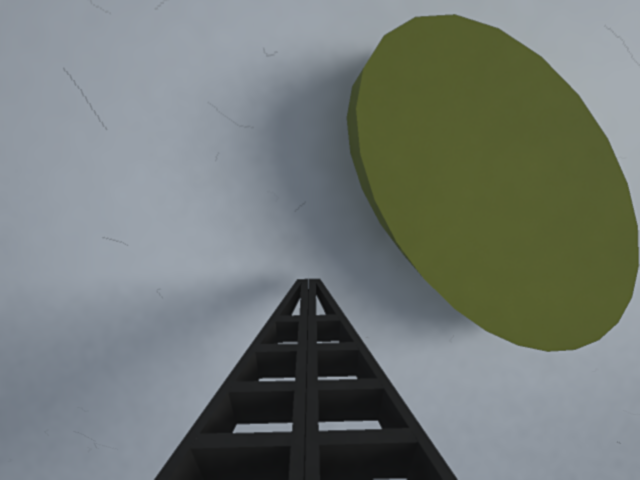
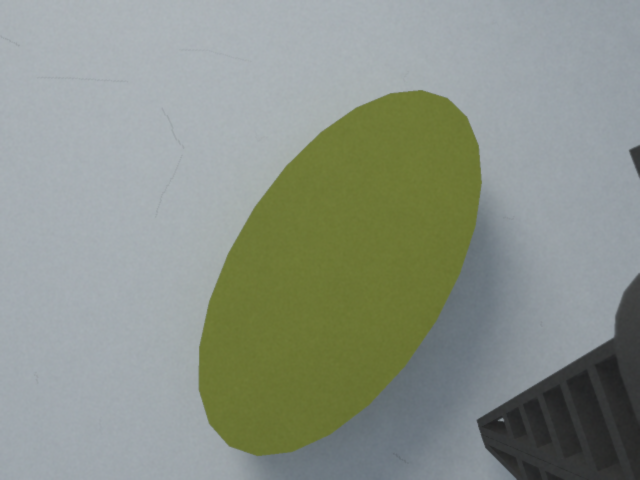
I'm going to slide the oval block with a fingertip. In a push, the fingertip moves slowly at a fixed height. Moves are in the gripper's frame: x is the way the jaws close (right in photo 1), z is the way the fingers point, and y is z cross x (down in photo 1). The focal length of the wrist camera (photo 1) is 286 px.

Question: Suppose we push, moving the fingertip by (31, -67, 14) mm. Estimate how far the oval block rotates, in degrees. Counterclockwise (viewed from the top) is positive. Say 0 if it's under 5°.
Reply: -28
